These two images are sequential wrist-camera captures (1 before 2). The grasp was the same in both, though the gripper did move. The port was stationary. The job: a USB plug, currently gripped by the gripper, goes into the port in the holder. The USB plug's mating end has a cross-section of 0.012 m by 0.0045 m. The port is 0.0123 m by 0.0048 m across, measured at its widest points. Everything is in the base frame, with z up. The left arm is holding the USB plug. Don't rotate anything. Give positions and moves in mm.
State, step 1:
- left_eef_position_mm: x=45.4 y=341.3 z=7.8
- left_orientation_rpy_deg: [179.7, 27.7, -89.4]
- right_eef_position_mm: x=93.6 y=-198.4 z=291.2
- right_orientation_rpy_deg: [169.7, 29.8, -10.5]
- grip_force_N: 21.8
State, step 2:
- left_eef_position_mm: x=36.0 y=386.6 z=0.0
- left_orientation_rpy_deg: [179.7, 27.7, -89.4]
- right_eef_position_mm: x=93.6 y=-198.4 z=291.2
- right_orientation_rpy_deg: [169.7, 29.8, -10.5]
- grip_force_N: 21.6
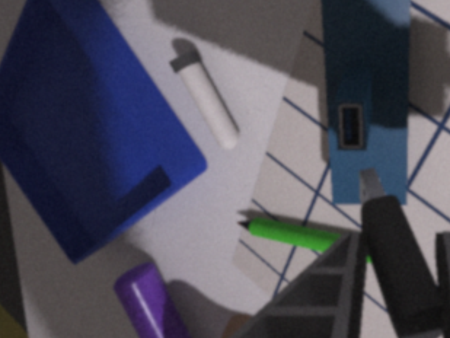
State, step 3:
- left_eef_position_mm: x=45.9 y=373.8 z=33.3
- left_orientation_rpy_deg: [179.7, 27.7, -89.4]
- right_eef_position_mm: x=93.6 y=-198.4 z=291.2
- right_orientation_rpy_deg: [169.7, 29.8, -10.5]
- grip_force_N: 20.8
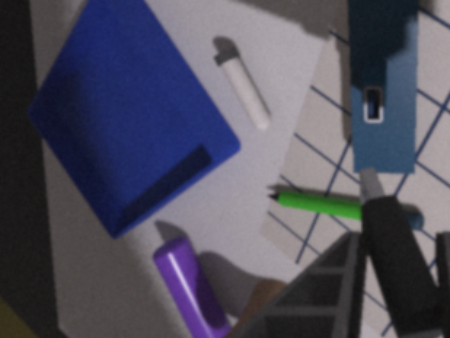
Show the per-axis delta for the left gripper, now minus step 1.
x=0.5 y=32.5 z=25.5
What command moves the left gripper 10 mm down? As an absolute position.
x=45.9 y=373.8 z=23.3
